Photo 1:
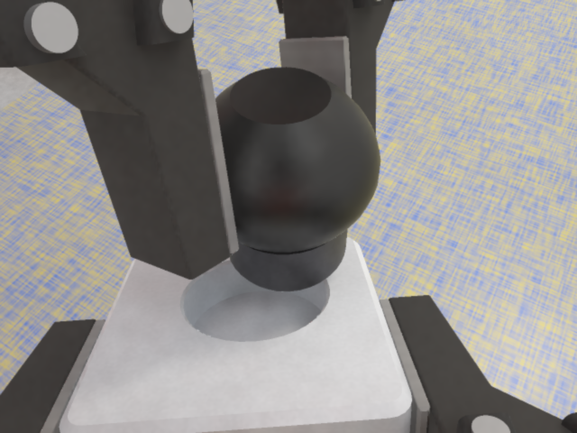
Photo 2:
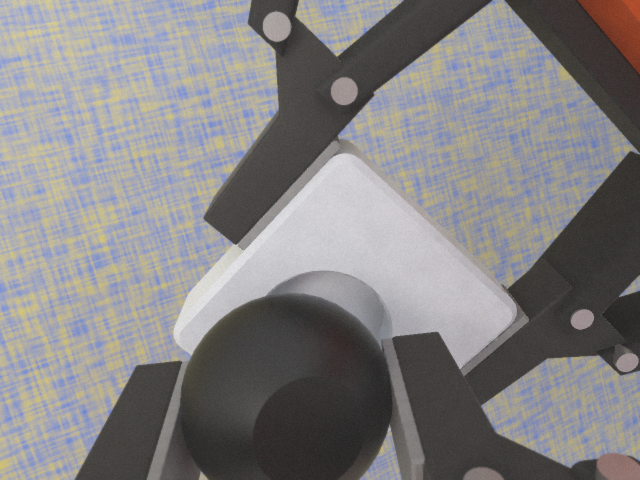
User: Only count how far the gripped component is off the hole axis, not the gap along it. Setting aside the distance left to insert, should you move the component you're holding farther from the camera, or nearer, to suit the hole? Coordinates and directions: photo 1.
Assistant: Nearer

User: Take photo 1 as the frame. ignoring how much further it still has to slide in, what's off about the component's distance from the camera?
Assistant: it's too far

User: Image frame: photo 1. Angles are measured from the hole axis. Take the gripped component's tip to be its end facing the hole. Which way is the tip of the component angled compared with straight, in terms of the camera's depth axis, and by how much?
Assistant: Away from the camera, 21°

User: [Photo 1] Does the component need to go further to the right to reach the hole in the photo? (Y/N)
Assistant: N

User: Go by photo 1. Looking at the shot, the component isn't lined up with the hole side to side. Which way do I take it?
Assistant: Left

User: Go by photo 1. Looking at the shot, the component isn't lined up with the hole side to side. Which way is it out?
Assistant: Right
